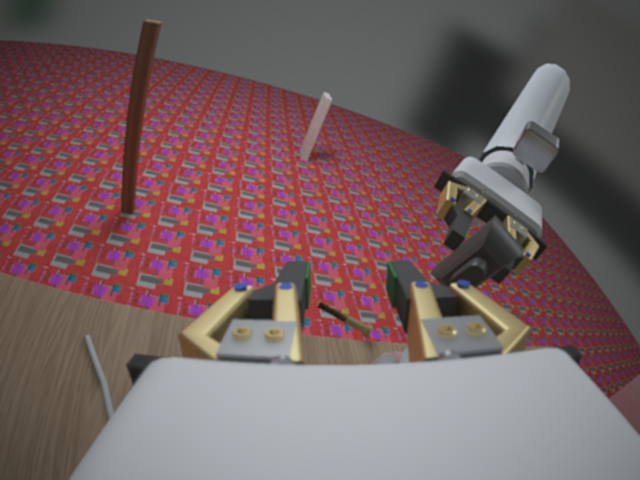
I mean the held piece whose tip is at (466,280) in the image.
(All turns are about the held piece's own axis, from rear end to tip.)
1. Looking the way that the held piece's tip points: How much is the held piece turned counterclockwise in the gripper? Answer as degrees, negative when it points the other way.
12.8

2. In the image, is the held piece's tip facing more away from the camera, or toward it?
toward

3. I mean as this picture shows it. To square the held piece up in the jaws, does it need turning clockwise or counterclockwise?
counterclockwise

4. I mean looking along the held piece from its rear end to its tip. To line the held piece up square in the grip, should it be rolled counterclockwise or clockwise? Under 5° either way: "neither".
clockwise
